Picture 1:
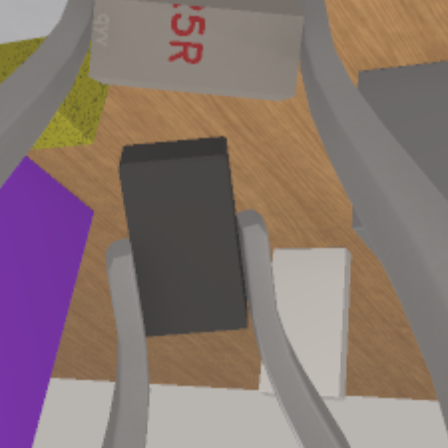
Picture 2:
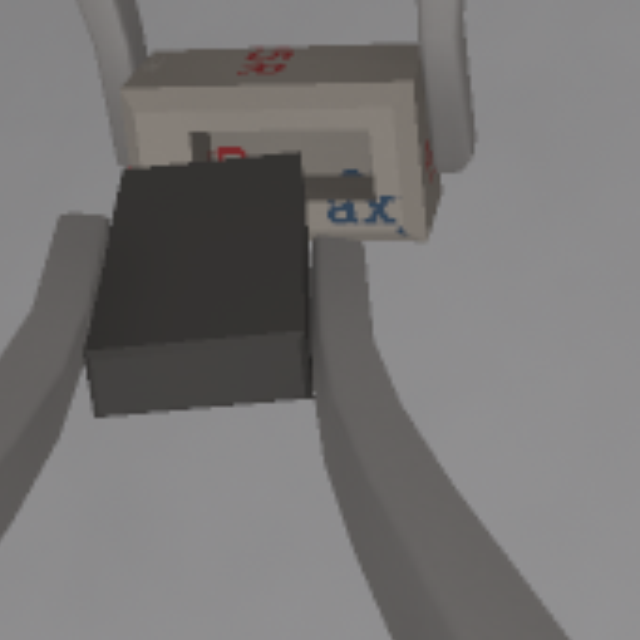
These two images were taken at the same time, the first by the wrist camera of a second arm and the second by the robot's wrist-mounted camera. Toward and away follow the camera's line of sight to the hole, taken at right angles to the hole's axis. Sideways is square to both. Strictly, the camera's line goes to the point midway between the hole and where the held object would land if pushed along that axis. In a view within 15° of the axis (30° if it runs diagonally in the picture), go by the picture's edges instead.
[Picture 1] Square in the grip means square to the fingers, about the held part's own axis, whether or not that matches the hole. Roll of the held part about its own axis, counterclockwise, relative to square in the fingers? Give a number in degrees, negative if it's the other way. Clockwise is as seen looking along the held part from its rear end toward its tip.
12.0
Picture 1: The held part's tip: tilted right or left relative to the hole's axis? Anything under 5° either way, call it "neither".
left
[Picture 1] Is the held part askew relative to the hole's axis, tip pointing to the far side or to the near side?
near side
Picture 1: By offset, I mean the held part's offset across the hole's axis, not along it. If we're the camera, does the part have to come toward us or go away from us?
away from us
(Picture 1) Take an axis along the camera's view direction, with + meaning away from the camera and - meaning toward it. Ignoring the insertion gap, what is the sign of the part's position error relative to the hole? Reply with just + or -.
-
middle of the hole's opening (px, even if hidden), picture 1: (202, 75)
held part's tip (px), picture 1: (172, 149)
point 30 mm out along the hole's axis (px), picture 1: (187, 231)
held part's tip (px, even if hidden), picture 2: (215, 186)
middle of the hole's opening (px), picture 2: (281, 166)
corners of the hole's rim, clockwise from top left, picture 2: (188, 131), (369, 129), (376, 201), (197, 202)
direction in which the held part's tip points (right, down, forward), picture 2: [0.03, -0.29, 0.96]
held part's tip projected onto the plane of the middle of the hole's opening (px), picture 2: (244, 141)
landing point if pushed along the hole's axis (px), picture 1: (179, 81)
